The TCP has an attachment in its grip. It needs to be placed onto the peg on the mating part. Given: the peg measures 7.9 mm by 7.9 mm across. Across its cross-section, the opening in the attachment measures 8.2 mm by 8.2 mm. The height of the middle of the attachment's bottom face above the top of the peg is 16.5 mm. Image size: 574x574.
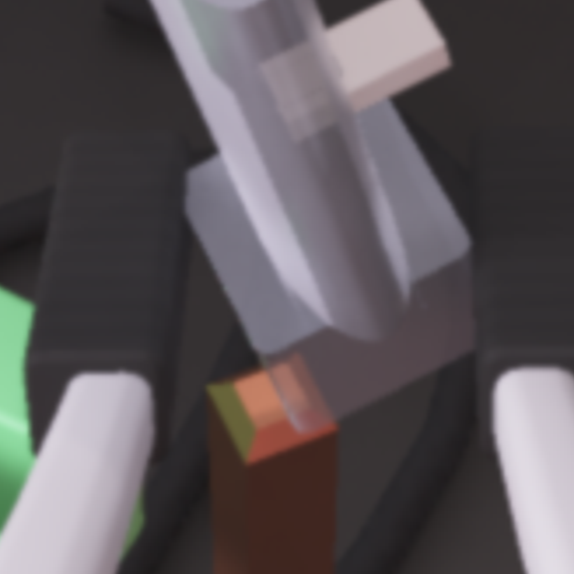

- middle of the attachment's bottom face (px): (355, 301)
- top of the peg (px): (272, 395)
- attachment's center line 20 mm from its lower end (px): (298, 163)
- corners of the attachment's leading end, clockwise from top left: (212, 267), (406, 169), (503, 336), (301, 440)
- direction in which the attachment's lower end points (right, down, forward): [0.18, 0.51, 0.84]
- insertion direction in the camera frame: [-0.03, 0.60, 0.80]
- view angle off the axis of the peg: 32°
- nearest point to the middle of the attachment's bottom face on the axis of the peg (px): (271, 276)
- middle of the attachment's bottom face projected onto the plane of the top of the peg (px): (350, 420)

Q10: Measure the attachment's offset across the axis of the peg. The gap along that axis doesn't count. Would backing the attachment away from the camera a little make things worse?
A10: No

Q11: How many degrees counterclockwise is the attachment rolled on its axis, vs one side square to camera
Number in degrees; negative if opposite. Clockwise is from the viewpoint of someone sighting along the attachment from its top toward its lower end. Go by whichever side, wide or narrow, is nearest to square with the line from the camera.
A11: 6

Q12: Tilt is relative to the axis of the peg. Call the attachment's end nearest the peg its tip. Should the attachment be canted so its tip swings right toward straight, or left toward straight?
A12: Left

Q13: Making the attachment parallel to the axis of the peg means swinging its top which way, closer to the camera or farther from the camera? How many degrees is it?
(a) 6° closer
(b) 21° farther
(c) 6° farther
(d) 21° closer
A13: c

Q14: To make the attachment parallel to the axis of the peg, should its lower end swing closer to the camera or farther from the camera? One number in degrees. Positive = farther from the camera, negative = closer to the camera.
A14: -6

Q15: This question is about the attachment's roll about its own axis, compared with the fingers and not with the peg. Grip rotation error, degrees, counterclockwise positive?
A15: +25°

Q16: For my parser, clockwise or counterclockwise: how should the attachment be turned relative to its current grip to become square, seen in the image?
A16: clockwise
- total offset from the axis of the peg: 7 mm
